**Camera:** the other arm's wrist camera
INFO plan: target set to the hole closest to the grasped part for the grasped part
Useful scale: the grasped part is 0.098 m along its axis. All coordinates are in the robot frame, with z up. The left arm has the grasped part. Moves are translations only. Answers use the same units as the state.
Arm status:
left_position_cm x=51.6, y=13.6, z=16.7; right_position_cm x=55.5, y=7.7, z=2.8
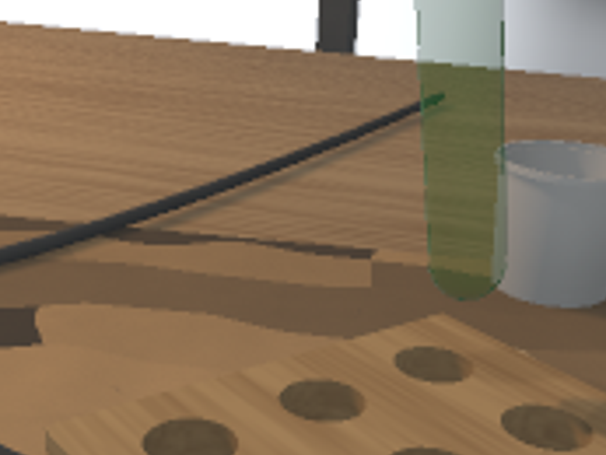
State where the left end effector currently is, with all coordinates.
x=51.6, y=13.6, z=16.7

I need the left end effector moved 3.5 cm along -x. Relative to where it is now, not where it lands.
x=-3.5, y=0.0, z=0.0

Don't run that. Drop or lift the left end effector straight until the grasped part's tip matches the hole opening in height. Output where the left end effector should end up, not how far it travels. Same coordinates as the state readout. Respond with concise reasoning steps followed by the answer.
Now at x=51.6, y=13.6, z=16.7
Move by x=0.0, y=0.0, z=-0.9
x: 51.6 + 0.0 = 51.6
y: 13.6 + 0.0 = 13.6
z: 16.7 - 0.9 = 15.8
So: x=51.6, y=13.6, z=15.8
